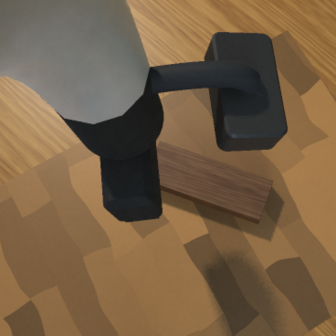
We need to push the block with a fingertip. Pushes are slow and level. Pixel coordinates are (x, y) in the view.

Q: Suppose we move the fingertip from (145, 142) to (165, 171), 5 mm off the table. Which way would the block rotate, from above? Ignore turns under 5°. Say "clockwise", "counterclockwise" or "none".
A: counterclockwise
